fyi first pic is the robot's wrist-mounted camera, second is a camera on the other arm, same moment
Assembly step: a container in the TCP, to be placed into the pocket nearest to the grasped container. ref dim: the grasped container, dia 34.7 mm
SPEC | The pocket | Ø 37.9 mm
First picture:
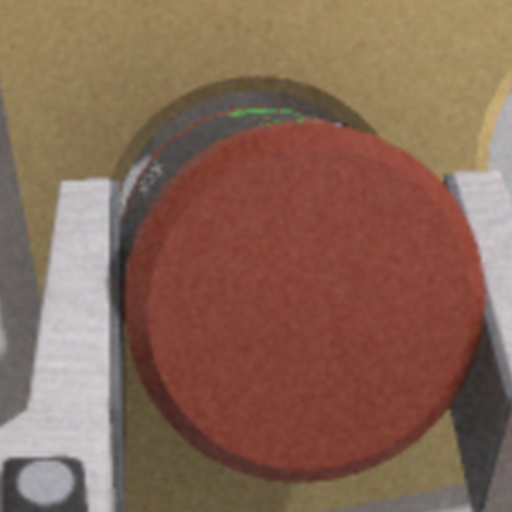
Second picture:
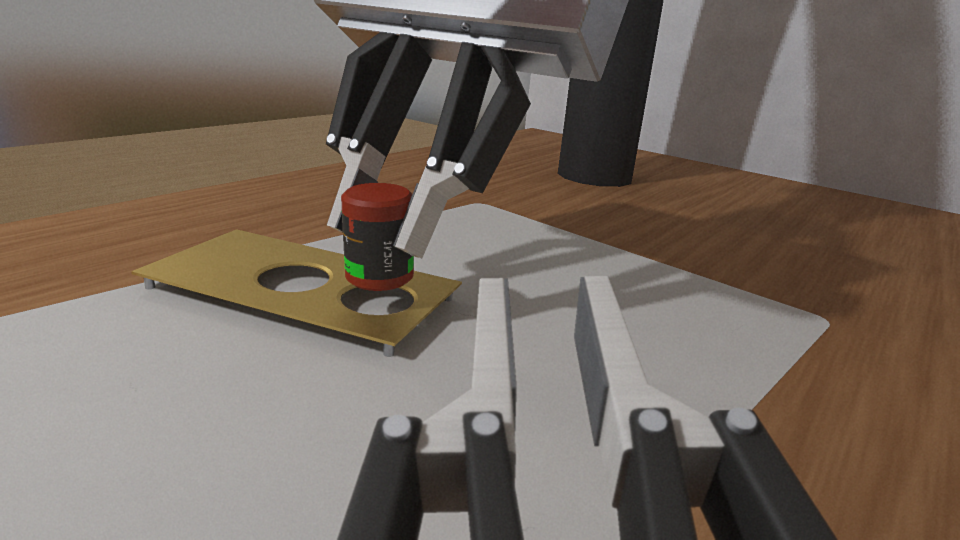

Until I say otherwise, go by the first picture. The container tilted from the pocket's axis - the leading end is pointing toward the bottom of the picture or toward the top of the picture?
down
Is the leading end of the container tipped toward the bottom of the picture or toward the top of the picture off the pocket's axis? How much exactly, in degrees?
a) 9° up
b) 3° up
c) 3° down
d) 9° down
c
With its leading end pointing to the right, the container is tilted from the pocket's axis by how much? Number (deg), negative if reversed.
-1
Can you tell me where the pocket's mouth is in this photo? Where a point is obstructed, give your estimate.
(256, 231)
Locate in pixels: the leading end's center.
(255, 244)
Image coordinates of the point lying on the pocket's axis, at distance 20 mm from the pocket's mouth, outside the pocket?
(272, 260)
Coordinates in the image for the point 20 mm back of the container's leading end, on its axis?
(276, 269)
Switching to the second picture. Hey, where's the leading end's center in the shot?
(379, 277)
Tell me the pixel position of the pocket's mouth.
(377, 296)
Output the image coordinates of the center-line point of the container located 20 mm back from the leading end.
(378, 241)
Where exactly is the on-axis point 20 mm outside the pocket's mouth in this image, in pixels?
(378, 261)
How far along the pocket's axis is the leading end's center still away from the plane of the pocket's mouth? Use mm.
11 mm
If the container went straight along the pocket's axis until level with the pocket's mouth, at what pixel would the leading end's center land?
(379, 297)
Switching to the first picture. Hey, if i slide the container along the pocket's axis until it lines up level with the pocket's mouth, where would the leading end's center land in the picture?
(247, 229)
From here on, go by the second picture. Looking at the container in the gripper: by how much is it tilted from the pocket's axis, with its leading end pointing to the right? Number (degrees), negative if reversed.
+3
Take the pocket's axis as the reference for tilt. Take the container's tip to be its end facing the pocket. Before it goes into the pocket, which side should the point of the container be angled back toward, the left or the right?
It should be angled back toward the left.
